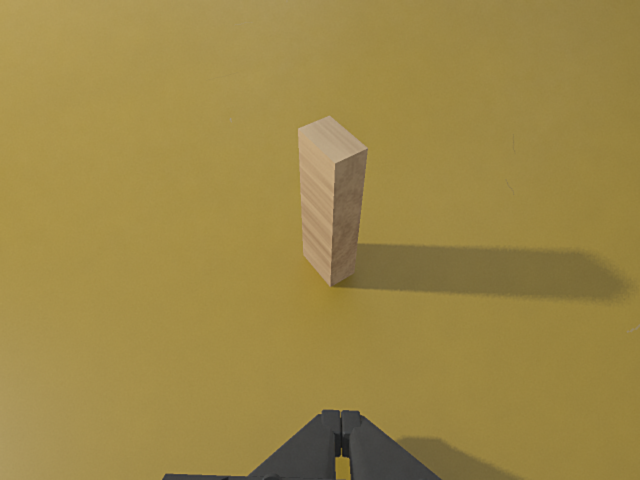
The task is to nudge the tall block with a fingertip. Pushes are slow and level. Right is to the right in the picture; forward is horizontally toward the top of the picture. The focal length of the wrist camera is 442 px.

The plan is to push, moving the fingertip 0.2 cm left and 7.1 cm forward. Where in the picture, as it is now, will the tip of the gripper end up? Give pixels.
(330, 254)

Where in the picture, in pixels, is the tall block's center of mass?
(330, 210)

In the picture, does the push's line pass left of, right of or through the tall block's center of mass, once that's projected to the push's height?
Through it

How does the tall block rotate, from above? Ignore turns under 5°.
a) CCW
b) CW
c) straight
c

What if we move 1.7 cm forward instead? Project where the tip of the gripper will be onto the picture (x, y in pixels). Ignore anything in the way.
(339, 372)

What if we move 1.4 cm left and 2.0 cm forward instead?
(300, 364)
